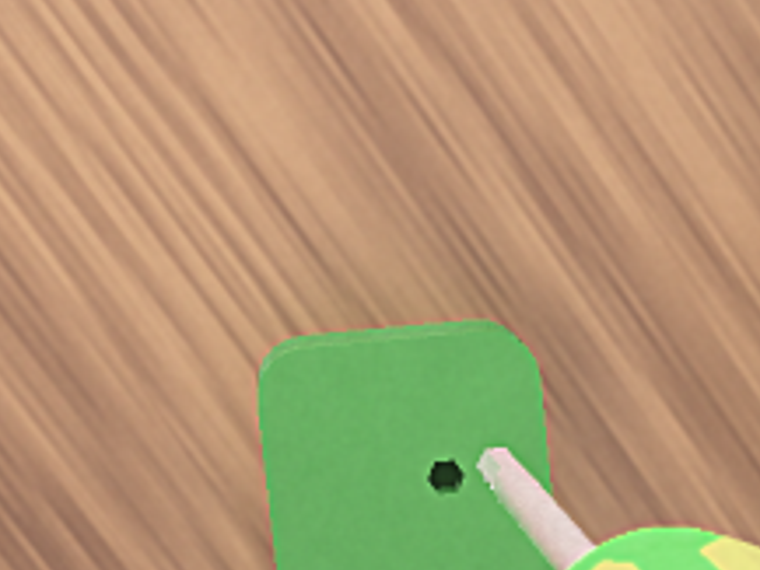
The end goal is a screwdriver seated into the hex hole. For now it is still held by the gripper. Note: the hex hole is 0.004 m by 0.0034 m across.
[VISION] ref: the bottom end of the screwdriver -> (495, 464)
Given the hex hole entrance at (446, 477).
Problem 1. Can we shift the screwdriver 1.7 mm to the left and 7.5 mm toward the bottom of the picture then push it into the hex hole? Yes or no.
No. Tilt the screwdriver's rear end 4 degrees to the left and 3 degrees toward the top of the picture, pivoting on its tip. Twist it 3 degrees anticlockwise, as seen from its rear end. Then make that move, and push it straight in.
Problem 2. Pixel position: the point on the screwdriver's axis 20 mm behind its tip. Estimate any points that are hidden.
(531, 507)
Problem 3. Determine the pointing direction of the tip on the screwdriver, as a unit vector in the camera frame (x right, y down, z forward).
[-0.25, -0.25, 0.94]
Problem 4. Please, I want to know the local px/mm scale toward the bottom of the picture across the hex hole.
9.5
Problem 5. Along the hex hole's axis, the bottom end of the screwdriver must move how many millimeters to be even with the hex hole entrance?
Unclear when looking along the axis: probably 20 to 51 mm. A side view would settle it.
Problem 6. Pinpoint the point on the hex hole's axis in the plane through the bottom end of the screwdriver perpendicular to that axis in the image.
(478, 549)
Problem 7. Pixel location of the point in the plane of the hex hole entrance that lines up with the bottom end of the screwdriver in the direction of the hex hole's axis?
(460, 405)
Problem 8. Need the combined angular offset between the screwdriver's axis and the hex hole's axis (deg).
5
